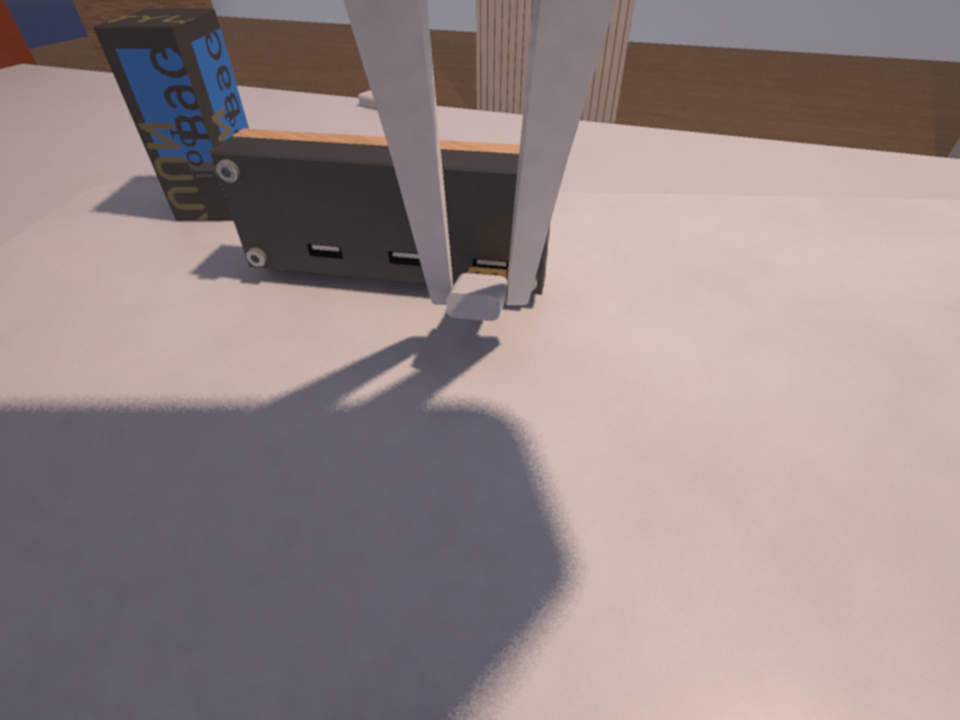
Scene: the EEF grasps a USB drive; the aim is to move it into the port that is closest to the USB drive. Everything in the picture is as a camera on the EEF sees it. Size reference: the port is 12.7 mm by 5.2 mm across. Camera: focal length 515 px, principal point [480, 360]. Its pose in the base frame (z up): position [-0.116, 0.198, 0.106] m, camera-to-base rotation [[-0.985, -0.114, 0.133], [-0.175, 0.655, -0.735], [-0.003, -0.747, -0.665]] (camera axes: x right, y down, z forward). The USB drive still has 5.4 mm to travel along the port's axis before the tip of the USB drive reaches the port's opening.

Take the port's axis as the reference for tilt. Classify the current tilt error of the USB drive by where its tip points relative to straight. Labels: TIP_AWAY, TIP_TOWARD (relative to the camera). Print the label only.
TIP_AWAY
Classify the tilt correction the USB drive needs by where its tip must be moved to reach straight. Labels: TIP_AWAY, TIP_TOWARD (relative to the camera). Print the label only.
TIP_TOWARD
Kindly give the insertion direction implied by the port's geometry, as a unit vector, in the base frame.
[0.00, -1.00, 0.00]
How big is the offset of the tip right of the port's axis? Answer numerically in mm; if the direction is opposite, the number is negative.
0
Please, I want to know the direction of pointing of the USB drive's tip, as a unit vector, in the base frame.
[0.03, -0.96, -0.28]
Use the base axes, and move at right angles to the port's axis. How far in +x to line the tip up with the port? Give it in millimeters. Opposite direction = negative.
0
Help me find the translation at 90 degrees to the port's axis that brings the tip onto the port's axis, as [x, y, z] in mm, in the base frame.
[-0.2, 0.0, 0.0]
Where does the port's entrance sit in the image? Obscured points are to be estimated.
[491, 266]
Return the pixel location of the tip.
[488, 275]
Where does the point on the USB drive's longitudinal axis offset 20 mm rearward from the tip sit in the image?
[479, 294]
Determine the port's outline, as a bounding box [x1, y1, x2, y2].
[472, 258, 510, 274]
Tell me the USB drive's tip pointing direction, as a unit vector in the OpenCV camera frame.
[0.14, -0.42, 0.89]
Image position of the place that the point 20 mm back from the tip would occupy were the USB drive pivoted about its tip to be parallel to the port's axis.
[477, 311]
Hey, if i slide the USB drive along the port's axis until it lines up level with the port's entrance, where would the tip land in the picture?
[490, 266]
